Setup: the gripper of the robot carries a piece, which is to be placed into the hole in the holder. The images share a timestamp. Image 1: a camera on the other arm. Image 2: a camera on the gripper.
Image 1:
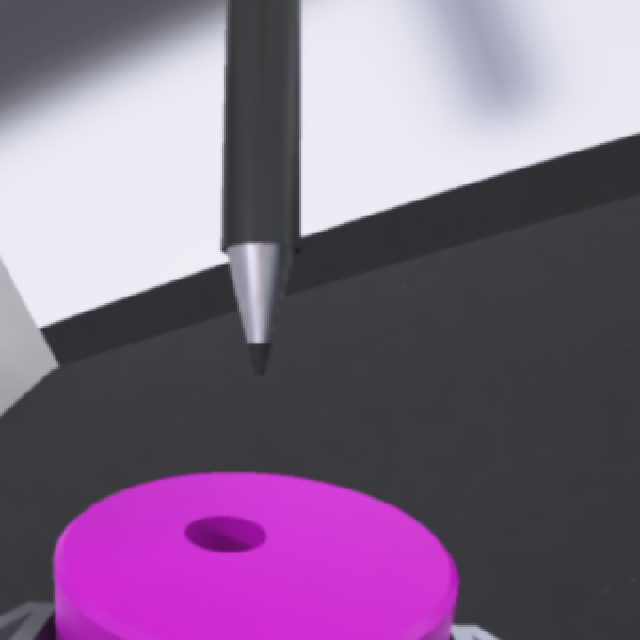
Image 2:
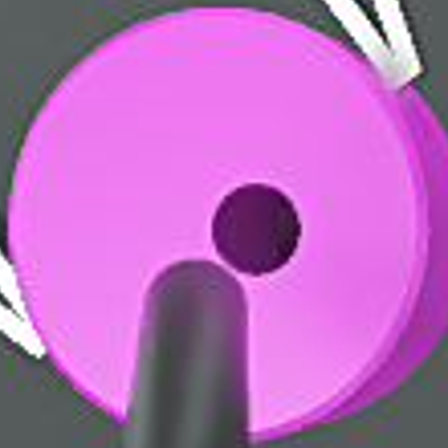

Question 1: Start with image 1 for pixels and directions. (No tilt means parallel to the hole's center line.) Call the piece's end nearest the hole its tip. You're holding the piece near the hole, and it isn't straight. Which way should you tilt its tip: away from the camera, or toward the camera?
away

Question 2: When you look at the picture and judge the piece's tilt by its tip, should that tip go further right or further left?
The tip should go further left.

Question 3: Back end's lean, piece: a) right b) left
b

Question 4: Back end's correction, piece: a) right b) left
a

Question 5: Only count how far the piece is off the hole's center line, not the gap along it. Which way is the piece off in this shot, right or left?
It's off to the right.

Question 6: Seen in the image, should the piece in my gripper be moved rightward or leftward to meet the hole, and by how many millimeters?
Leftward, 3 mm

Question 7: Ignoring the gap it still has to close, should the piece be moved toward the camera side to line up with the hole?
Yes

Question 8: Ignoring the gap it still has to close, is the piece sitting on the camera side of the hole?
No
